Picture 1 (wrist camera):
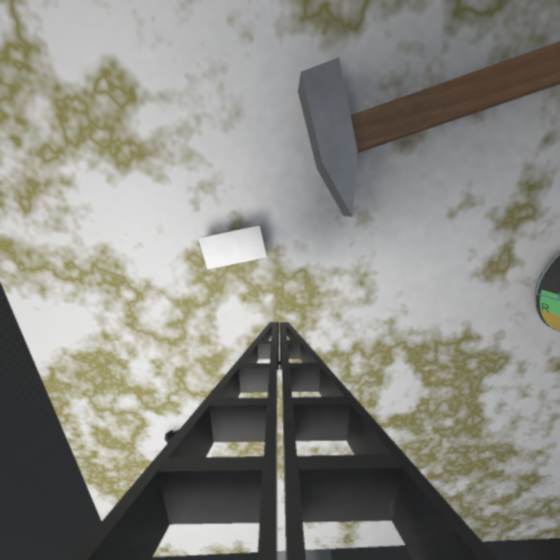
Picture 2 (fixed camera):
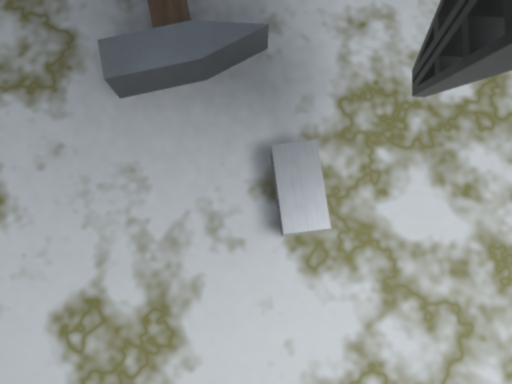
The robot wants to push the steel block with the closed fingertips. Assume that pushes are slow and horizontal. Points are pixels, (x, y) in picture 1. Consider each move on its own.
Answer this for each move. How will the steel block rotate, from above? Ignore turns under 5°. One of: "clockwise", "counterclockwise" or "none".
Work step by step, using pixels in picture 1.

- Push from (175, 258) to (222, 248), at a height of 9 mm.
Center of mass: (235, 246)
The line of the push goes through the center of mass.
That leaves almost no lever to turn it.
Answer: none

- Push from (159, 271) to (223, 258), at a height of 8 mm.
Center of mass: (235, 246)
Looking along the push, its line passes 7 mm right of the center of mass.
Pushing on the right turns it counterclockwise.
Answer: counterclockwise

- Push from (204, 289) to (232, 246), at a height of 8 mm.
Center of mass: (235, 246)
Looking along the push, its line passes 2 mm left of the center of mass.
The fingertip meets that side 47° from head-on, so it slides along it, and the force ends up left of the center of mass.
That turns it clockwise.
Answer: clockwise
